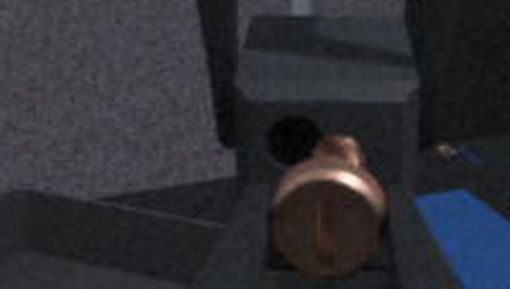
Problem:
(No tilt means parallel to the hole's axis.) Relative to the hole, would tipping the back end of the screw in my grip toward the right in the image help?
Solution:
Yes
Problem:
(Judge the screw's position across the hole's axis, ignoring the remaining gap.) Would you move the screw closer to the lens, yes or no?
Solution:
Yes
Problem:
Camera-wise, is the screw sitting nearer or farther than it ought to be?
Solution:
farther
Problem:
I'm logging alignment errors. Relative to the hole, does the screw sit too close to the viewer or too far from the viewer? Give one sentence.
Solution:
It sits too far from the viewer.
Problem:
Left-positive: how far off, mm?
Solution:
-6.4 mm
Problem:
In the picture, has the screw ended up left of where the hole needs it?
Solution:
No
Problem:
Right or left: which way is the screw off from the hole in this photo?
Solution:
It's off to the right.
